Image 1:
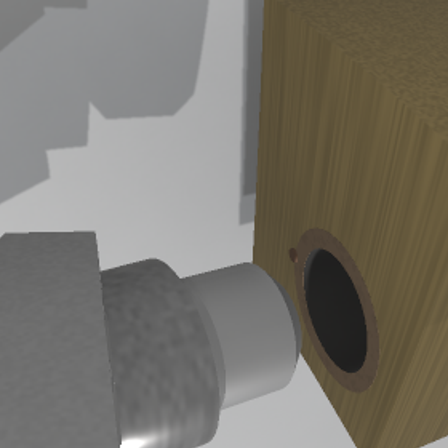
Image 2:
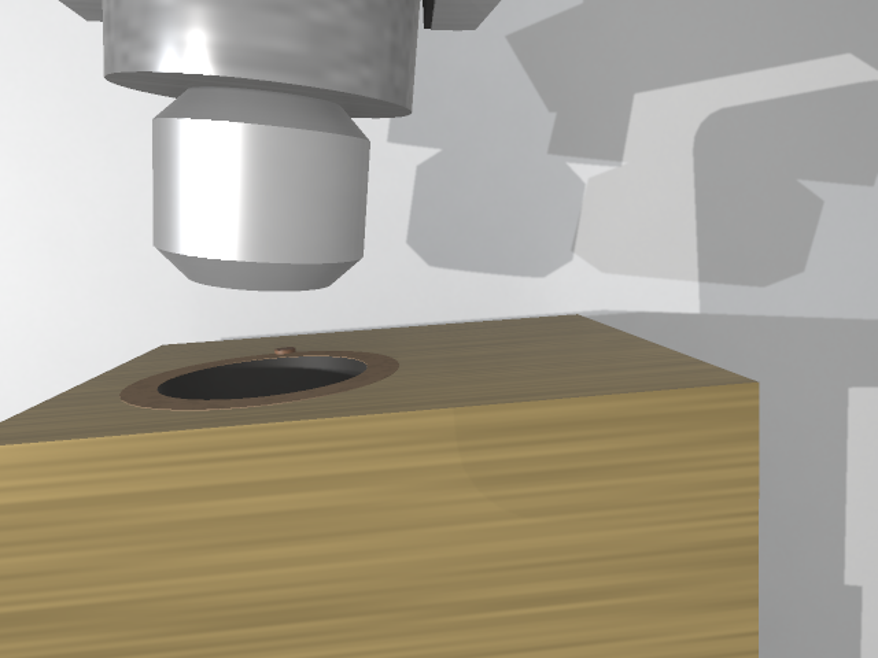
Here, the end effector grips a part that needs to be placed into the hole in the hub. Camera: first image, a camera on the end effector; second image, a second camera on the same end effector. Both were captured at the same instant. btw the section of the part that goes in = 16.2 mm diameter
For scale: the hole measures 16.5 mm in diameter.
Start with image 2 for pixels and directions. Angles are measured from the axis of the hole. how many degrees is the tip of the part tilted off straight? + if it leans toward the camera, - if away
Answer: -6°
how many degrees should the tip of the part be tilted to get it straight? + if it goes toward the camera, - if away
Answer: +6°
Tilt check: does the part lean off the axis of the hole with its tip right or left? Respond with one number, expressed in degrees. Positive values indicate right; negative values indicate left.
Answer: -7
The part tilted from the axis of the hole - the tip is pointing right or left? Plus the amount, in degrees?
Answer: left, 7 degrees
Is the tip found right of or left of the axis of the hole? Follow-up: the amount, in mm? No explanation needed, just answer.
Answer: right, 0.4 mm
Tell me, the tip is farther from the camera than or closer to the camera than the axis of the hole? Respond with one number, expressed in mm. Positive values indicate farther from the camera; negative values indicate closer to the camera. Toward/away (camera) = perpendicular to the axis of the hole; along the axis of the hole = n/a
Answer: +0.8
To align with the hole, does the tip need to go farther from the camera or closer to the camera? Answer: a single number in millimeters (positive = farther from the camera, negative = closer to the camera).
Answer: -0.8
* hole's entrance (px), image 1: (333, 311)
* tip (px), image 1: (275, 322)
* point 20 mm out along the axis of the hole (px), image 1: (186, 357)
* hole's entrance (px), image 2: (266, 375)
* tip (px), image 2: (261, 279)
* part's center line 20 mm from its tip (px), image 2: (269, 15)
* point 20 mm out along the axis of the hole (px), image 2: (240, 122)
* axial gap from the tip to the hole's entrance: 7.8 mm
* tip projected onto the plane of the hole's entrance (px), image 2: (270, 372)
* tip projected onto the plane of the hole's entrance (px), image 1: (330, 305)
